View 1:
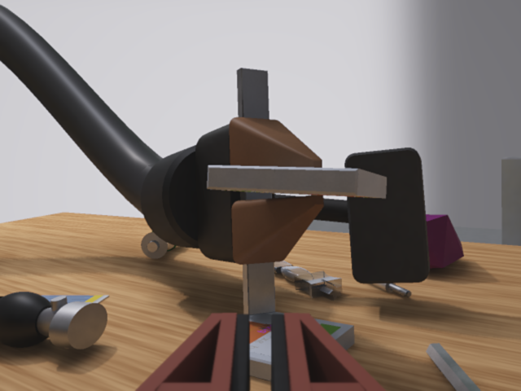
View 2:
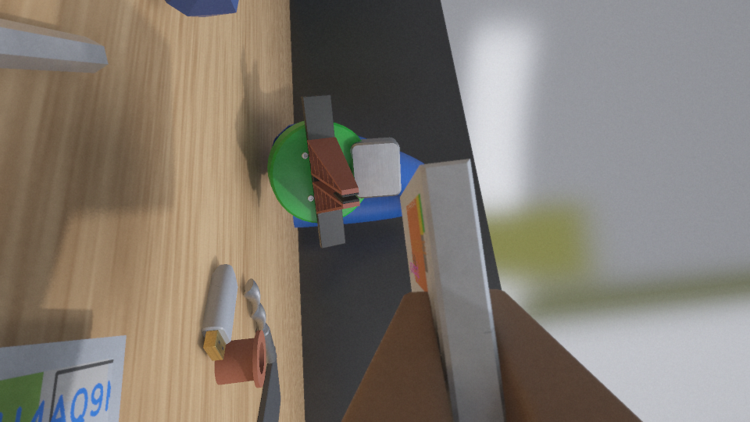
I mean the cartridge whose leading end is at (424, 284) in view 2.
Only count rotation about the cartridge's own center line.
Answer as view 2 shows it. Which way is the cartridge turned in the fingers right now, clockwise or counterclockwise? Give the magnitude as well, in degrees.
5° counterclockwise

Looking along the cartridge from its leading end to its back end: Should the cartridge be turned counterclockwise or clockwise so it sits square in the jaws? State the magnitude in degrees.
5° counterclockwise
